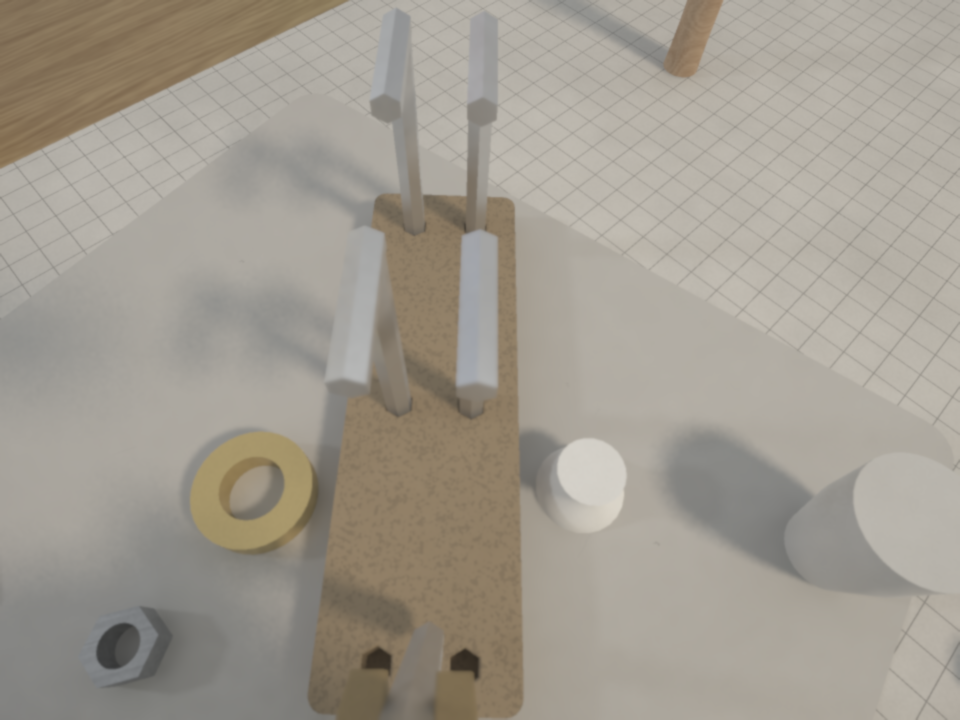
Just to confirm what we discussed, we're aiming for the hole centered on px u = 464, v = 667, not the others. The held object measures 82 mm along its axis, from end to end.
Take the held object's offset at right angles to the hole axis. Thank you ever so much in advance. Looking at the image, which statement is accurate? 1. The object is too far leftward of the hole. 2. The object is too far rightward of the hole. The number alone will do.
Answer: 1

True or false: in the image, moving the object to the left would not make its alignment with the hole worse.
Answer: False

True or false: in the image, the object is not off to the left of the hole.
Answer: False

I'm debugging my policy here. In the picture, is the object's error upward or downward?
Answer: Upward

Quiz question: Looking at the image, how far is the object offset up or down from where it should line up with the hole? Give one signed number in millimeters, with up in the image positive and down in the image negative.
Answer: +5.7 mm

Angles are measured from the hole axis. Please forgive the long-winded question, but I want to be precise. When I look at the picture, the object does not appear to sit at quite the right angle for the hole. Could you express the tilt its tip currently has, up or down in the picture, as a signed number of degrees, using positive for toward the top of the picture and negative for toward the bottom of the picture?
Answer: +12°

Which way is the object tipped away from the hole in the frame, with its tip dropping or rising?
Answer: rising

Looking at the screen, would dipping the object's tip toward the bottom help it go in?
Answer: Yes
